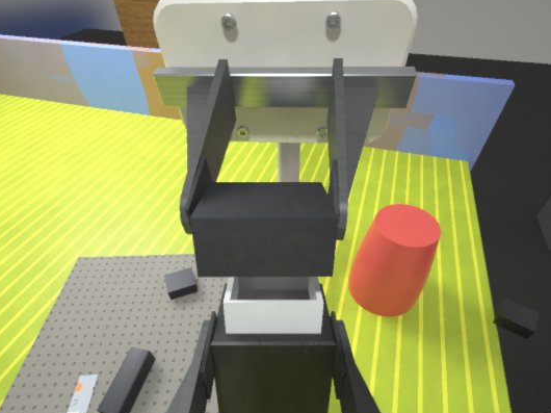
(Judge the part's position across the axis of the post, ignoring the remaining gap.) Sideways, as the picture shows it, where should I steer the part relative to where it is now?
Further right
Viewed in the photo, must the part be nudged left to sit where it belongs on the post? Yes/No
No
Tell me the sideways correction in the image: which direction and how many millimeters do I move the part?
Right, 2 mm
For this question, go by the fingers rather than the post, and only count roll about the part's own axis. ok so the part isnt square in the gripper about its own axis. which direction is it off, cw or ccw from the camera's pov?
ccw
